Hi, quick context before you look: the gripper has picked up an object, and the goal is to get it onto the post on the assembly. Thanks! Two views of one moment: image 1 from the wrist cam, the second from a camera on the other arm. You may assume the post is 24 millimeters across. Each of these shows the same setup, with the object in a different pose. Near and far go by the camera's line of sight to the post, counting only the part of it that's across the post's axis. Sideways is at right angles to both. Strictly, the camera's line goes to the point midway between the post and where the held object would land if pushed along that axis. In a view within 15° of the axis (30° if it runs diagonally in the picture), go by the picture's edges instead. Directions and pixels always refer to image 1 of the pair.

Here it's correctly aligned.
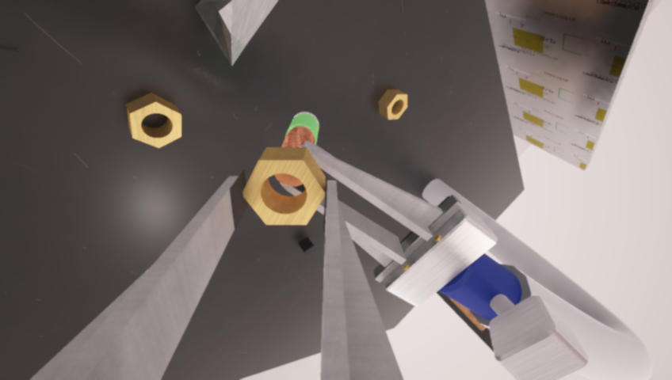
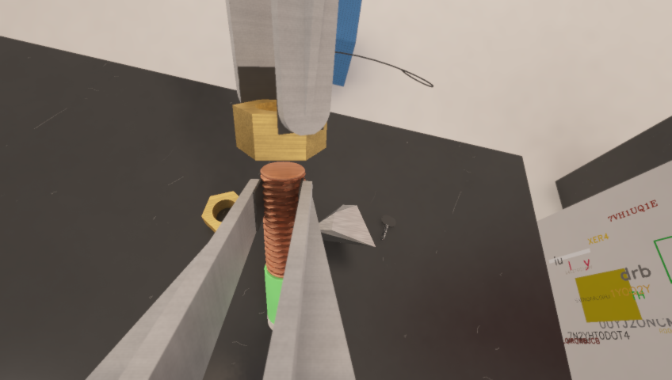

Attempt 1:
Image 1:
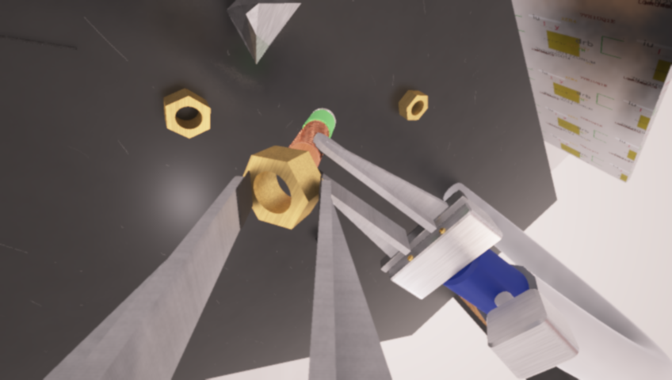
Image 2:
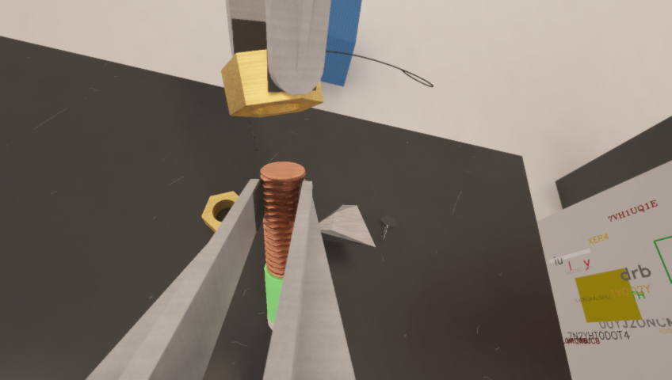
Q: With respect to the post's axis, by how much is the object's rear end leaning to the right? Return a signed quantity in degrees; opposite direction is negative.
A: -19
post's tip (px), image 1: (302, 158)

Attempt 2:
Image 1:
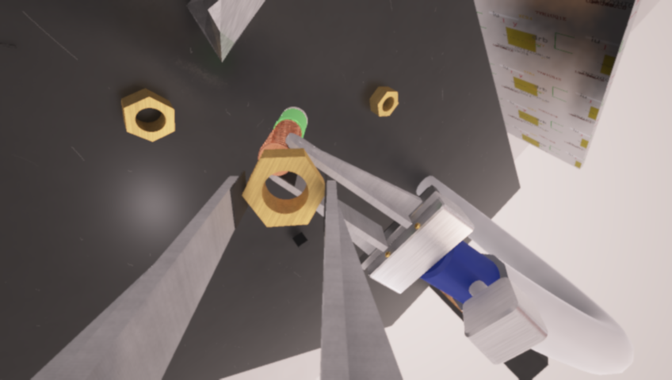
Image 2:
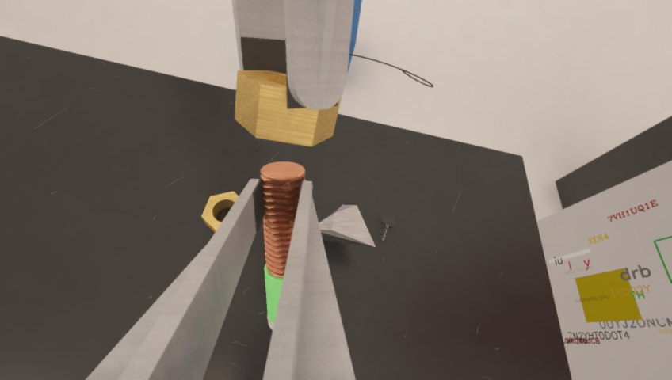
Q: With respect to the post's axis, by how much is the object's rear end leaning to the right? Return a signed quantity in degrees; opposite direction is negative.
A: 4
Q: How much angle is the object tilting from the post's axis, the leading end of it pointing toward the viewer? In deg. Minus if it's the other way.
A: -9
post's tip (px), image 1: (275, 160)

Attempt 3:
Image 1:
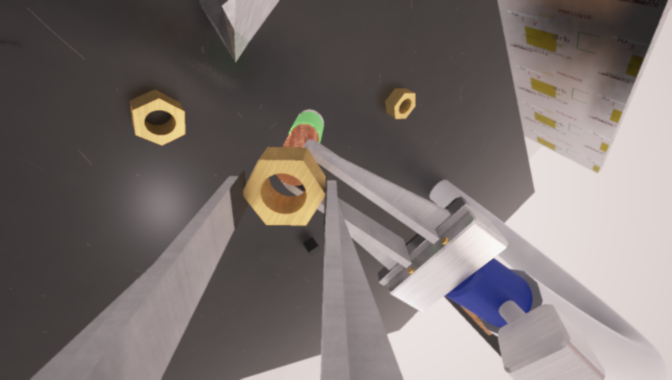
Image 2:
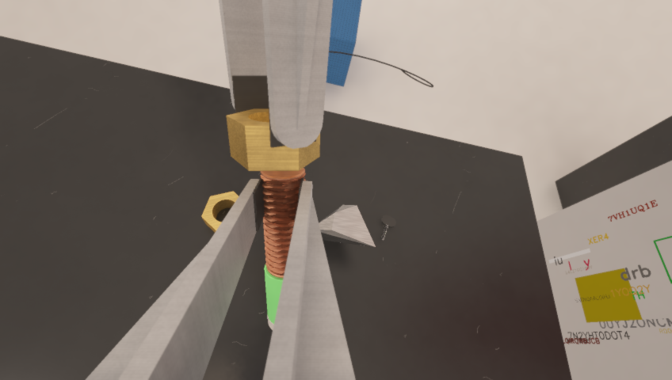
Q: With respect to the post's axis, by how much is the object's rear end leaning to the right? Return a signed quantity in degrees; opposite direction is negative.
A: 0
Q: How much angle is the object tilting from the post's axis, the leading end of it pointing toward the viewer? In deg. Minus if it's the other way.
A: 0
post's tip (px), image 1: (293, 169)

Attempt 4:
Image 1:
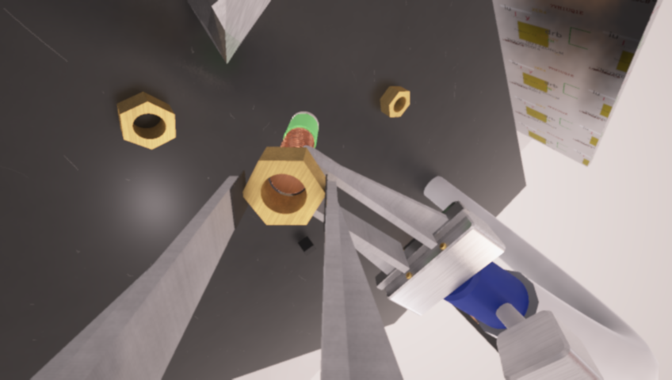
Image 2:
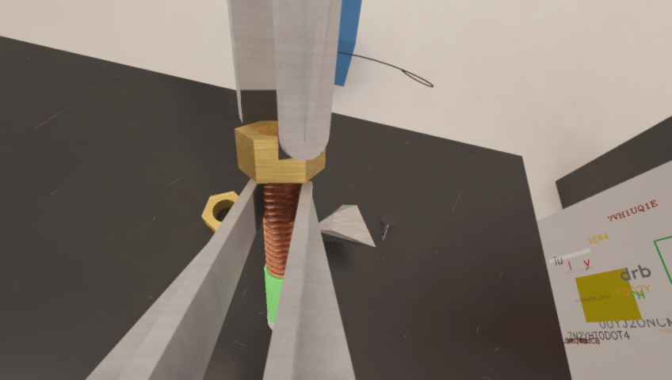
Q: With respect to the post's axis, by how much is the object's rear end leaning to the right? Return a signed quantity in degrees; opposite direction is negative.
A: 0
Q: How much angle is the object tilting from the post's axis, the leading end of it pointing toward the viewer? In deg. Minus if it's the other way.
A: 0
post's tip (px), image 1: (289, 177)

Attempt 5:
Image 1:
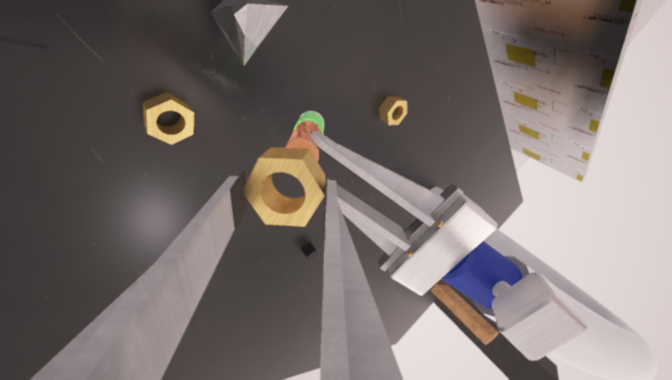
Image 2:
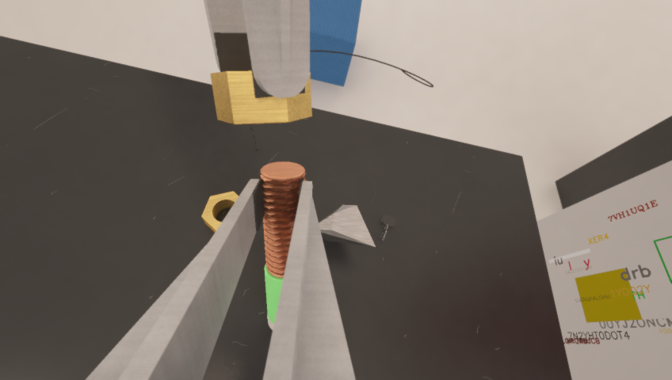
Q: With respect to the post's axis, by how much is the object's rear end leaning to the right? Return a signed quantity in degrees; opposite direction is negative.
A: -6
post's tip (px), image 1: (301, 155)
